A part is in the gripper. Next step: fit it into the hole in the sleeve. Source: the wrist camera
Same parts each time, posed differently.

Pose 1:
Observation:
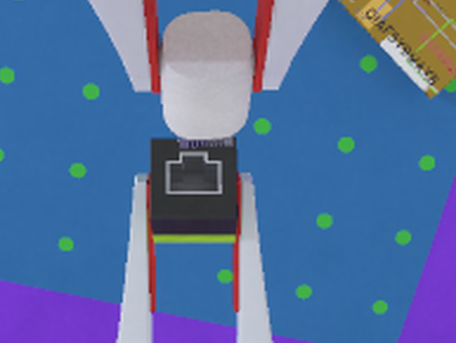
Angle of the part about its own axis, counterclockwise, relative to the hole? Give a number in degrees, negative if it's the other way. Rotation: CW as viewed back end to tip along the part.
3

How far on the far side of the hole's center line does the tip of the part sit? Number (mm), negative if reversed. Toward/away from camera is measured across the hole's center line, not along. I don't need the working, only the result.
1.7

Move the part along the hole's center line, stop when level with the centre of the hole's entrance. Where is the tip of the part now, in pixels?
(203, 170)

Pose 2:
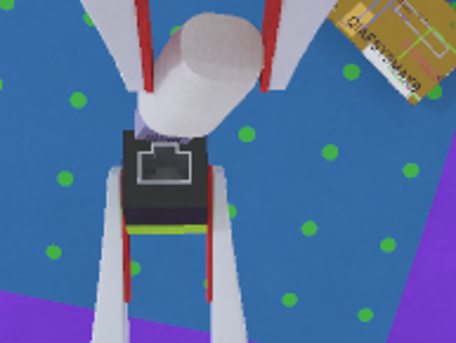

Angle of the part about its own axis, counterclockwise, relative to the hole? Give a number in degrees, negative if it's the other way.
0

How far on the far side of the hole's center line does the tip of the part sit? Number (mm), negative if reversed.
-2.5

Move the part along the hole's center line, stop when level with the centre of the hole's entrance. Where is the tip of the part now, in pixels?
(164, 176)

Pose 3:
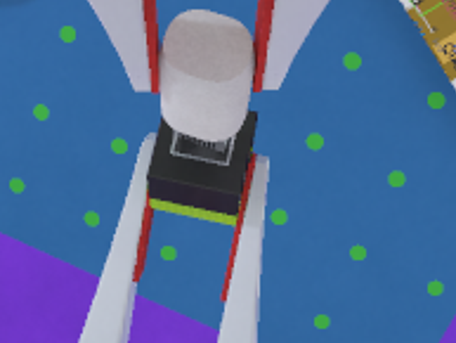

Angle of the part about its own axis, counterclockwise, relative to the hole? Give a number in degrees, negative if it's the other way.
-6

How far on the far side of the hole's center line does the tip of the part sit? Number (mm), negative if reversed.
0.0

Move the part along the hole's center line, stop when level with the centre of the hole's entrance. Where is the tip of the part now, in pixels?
(202, 142)

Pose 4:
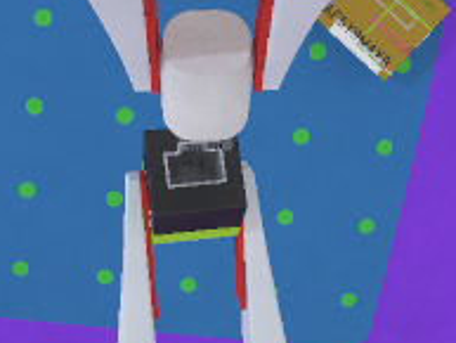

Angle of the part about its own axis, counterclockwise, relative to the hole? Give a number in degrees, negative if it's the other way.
-7

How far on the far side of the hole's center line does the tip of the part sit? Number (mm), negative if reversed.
3.9

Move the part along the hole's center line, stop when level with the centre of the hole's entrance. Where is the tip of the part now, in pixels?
(202, 152)

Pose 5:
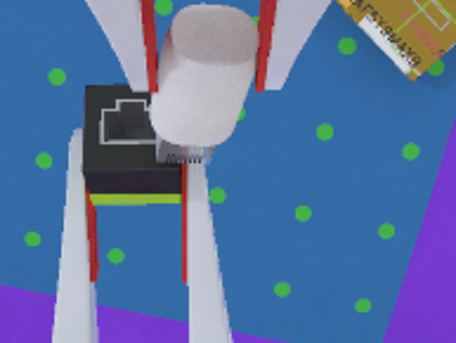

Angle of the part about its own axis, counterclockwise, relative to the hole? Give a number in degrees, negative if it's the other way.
0

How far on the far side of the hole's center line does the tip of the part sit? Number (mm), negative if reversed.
-7.3

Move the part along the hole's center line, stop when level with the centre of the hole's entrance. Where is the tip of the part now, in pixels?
(182, 151)

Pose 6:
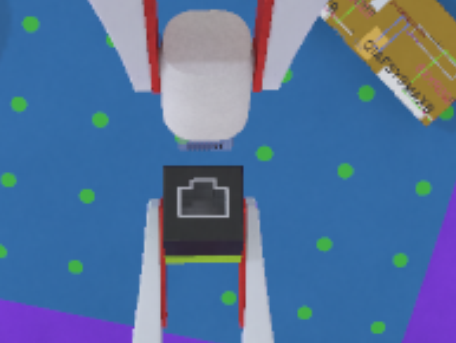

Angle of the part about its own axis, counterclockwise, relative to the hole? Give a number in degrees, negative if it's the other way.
0

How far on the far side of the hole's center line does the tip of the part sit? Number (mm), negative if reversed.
0.0

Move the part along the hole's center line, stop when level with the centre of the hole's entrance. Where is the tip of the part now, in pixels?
(203, 202)

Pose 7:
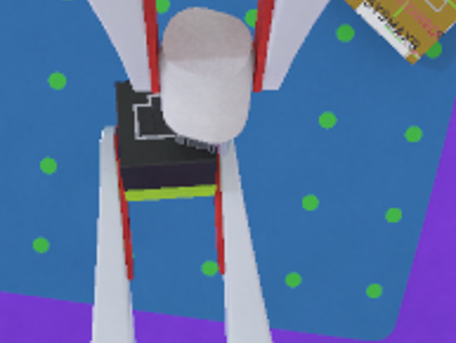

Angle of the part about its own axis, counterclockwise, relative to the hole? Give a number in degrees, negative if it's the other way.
-21

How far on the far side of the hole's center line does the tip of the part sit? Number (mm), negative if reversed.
-4.2

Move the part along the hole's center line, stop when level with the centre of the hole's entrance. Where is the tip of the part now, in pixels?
(204, 136)

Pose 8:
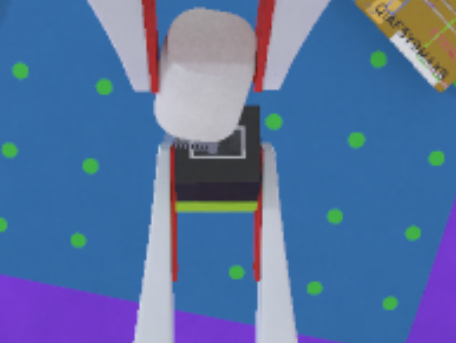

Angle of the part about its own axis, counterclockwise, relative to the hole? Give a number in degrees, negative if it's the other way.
-8

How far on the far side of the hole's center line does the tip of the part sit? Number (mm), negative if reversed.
-9.5

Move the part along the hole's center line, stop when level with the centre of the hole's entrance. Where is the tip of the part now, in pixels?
(191, 177)
